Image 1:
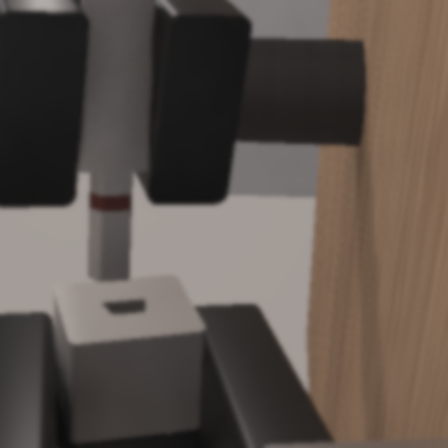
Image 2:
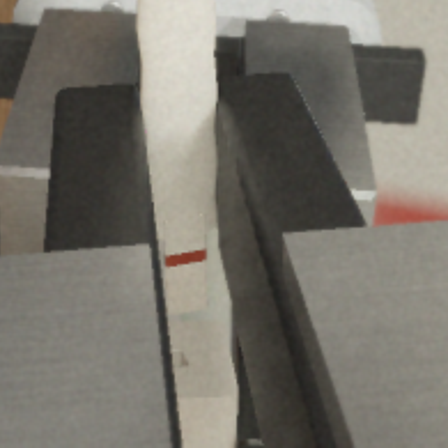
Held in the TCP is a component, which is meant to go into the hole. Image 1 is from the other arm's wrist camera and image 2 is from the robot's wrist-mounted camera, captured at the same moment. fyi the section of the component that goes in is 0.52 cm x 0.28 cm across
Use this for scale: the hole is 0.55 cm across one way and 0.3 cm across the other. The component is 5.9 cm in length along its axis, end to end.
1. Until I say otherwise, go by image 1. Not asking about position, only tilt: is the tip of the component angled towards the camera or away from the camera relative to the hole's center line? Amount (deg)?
12° towards
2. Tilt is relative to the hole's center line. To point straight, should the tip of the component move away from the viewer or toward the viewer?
away
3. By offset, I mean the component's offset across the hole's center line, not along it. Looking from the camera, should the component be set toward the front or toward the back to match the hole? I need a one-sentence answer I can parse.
It should be set toward the back.
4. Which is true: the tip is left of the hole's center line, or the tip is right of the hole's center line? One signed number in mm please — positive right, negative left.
-1.9
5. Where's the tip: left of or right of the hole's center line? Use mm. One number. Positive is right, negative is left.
-1.9
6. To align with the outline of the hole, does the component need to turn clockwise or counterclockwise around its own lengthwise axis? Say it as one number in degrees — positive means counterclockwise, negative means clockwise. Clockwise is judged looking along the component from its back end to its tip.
-7
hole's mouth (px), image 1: [126, 306]
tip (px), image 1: [110, 278]
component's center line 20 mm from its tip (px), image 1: [115, 111]
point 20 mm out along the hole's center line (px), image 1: [128, 157]
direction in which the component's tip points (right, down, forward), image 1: [-0.03, 0.99, 0.15]
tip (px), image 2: [185, 304]
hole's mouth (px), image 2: [166, 358]
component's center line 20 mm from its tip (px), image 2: [181, 185]
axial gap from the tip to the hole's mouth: 5.8 mm
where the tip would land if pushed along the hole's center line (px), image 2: [184, 342]
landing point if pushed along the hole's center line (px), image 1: [110, 320]
